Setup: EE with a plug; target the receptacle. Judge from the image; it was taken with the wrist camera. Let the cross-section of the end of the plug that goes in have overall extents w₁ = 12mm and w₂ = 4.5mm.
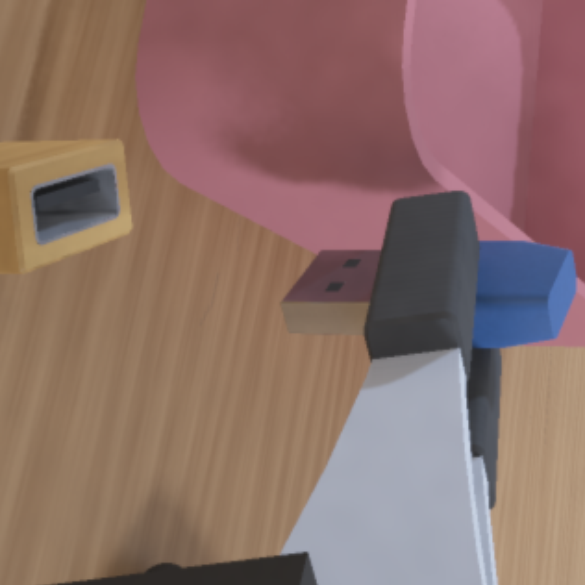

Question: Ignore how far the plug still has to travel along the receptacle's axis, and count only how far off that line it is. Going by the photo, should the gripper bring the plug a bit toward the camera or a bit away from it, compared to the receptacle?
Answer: A bit toward the camera, 32.6 mm.

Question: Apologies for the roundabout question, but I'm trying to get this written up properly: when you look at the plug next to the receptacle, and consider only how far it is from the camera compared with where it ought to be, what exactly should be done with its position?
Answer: Move it closer to the camera

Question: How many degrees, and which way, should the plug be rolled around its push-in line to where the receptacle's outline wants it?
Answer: 17° clockwise.

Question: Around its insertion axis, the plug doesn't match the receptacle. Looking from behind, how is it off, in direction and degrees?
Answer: Counter-clockwise by 17°

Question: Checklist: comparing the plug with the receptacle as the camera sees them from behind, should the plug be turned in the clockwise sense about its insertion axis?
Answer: Yes

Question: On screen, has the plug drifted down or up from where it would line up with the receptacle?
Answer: Down

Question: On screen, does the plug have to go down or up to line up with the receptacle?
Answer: Up
